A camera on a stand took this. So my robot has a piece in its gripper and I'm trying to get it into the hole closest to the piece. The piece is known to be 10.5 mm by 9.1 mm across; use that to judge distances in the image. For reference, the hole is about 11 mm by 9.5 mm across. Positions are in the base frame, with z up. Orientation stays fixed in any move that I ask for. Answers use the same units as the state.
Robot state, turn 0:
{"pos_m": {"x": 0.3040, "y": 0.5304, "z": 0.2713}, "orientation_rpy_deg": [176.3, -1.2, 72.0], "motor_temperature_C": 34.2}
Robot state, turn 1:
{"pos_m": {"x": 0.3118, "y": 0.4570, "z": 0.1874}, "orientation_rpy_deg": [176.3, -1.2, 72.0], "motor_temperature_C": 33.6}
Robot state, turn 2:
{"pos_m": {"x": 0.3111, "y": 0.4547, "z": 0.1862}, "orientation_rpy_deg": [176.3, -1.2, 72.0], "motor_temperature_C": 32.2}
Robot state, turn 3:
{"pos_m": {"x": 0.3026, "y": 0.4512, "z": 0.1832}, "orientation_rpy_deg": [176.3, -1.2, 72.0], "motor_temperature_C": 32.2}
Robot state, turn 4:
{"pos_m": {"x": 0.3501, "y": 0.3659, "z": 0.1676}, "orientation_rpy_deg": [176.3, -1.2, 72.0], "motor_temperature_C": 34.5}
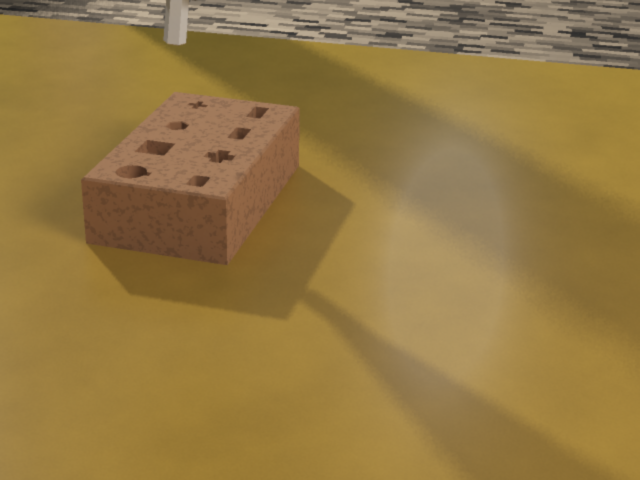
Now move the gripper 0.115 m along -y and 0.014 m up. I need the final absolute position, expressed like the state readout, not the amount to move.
{"x": 0.3501, "y": 0.2509, "z": 0.1816}

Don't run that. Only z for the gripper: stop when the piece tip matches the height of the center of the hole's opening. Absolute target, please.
{"x": 0.3501, "y": 0.3659, "z": 0.1262}

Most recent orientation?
[176.3, -1.2, 72.0]
